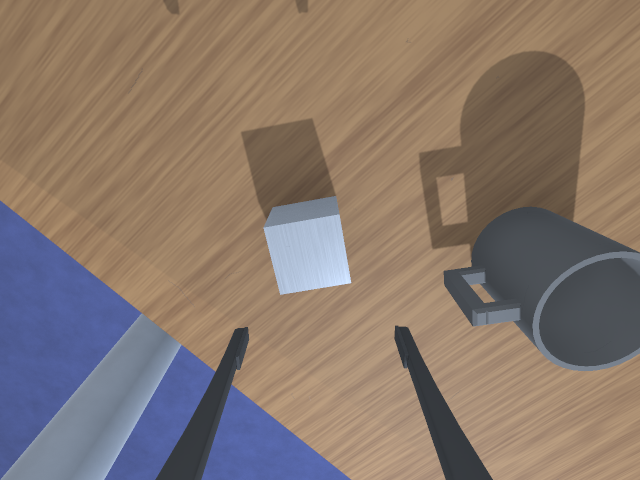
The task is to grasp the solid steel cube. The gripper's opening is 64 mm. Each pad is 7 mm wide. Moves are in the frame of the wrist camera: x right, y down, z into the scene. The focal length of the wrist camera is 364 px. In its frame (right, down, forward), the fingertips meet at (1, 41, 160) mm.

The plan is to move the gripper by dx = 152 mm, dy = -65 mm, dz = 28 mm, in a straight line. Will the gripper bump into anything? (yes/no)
no

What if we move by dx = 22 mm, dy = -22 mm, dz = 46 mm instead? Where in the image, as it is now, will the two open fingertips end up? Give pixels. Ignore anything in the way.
(303, 274) and (416, 273)

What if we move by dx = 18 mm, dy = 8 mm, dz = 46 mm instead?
(296, 326) and (409, 325)

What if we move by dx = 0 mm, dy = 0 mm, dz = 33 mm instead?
(261, 316) and (381, 315)

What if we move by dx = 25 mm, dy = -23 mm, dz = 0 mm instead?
(306, 281) and (451, 279)
